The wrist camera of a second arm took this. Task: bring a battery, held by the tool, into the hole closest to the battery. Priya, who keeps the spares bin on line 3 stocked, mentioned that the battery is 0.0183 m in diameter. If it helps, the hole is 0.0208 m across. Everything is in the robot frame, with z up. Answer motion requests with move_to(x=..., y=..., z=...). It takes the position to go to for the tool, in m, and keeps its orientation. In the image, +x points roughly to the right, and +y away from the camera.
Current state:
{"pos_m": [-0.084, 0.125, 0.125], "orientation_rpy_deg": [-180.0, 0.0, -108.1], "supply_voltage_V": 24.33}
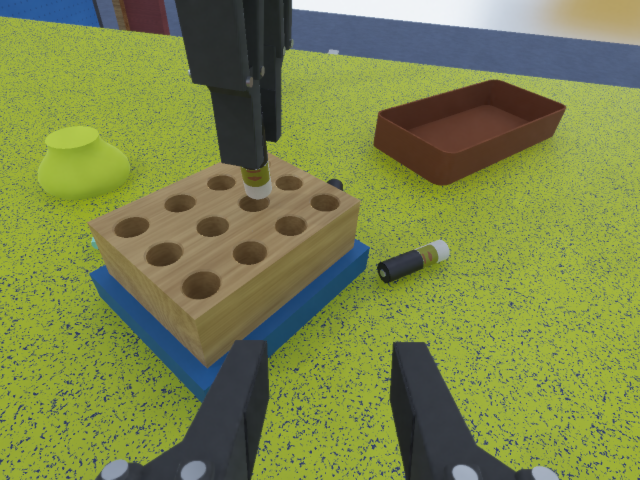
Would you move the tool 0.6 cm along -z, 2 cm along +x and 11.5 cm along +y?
move_to(x=-0.064, y=0.240, z=0.119)

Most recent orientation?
[-180.0, 0.0, -108.1]

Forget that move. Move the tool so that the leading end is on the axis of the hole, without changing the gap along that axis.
move_to(x=-0.088, y=0.126, z=0.125)
